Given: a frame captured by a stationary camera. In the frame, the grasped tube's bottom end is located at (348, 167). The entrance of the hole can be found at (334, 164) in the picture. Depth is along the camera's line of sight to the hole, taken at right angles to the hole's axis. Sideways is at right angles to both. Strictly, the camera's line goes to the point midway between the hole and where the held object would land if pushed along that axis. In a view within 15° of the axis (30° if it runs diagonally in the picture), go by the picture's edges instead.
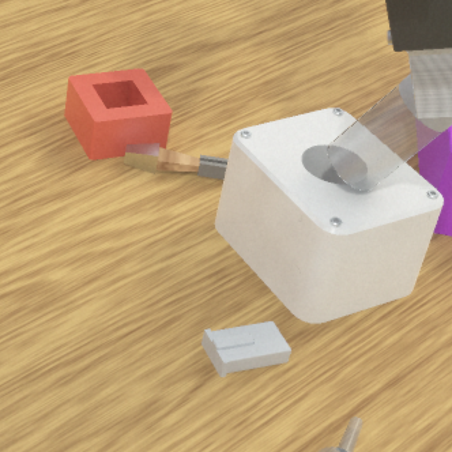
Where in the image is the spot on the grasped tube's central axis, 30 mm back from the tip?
(410, 116)

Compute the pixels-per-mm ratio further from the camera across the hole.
1.5

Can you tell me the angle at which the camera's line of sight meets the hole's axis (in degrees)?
55.8°

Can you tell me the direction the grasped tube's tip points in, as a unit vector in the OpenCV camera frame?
[-0.55, 0.58, 0.60]

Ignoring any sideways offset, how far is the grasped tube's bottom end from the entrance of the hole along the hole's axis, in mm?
5.1 mm

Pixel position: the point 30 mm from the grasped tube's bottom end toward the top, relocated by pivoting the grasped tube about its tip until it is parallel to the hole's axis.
(368, 98)

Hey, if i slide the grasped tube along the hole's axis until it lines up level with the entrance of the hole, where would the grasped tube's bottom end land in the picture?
(345, 179)

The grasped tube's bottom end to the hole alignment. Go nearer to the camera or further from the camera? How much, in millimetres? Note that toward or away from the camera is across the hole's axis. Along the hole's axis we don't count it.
further, 7.6 mm

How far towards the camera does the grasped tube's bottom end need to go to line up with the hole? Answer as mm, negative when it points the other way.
-7.6

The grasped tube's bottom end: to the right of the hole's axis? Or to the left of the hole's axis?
right

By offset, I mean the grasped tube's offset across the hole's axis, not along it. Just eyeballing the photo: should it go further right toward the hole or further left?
It should go further left.

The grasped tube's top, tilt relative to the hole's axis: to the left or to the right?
right

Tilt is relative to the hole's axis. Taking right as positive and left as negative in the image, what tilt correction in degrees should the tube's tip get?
30.0°
